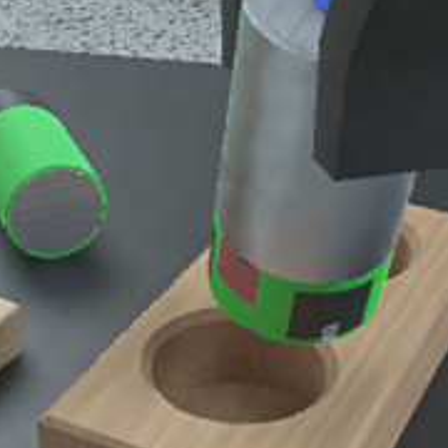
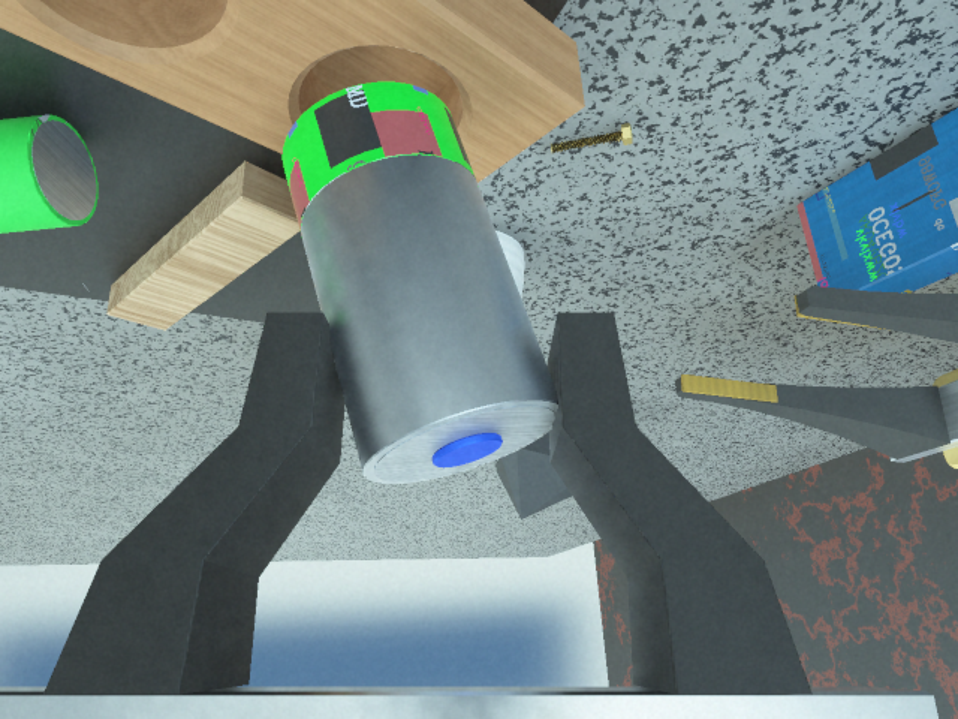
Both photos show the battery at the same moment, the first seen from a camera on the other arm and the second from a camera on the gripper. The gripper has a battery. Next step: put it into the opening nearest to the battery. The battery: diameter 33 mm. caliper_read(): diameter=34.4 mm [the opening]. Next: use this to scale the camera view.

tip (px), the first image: [294, 279]
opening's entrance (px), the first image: [239, 360]
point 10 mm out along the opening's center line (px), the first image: [241, 317]
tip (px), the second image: [370, 148]
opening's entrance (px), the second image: [382, 117]
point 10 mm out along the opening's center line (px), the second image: [381, 155]
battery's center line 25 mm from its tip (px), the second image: [405, 257]
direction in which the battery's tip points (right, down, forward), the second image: [-0.31, -0.88, 0.36]
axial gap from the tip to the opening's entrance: 16.6 mm
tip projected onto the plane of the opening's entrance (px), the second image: [371, 80]
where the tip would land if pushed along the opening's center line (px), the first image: [289, 350]

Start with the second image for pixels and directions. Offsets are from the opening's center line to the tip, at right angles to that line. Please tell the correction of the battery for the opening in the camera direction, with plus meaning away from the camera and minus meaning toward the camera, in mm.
+10.2 mm

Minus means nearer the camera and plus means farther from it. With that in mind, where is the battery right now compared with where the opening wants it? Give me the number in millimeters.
-10.2 mm

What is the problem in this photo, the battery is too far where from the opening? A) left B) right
A

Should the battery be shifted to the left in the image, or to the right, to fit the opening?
It should be shifted to the right.

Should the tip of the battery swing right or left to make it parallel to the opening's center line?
right

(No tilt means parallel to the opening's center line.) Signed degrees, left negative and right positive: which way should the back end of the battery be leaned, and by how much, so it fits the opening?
-15°

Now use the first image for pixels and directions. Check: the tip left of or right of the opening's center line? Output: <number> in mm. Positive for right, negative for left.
9.5
